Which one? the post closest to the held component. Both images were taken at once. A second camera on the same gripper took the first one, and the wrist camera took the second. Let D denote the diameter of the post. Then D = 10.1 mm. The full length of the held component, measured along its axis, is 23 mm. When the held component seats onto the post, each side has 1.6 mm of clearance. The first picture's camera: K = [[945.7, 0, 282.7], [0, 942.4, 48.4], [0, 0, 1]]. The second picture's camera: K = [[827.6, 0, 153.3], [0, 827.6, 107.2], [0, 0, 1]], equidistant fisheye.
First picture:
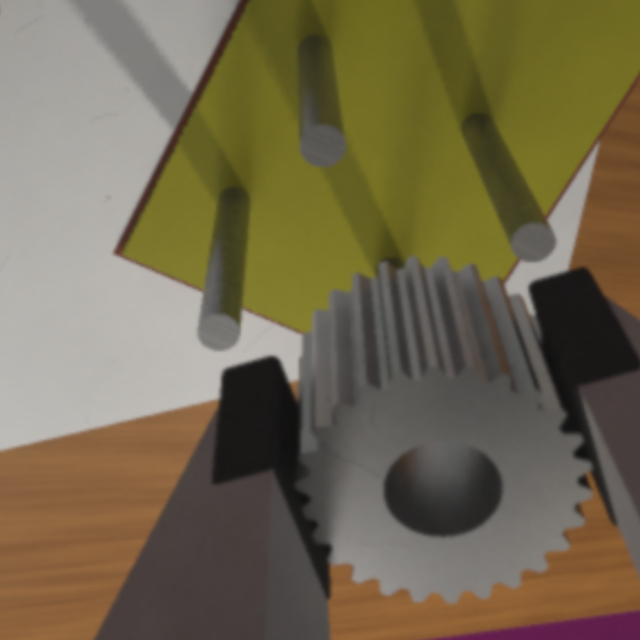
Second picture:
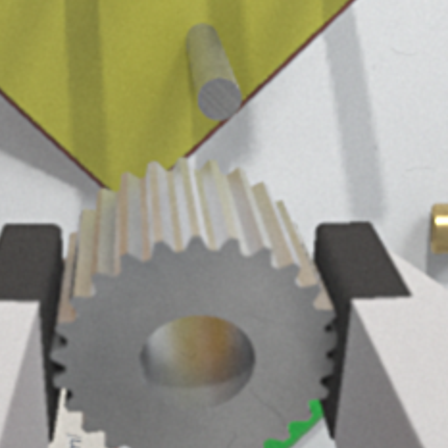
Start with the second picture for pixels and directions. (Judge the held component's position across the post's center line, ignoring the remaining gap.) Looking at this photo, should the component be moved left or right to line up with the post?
It should be moved right.
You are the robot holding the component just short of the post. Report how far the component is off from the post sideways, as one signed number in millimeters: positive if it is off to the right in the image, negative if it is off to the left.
-11 mm
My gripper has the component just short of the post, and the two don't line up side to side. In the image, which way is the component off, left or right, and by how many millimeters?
Left, 11 mm
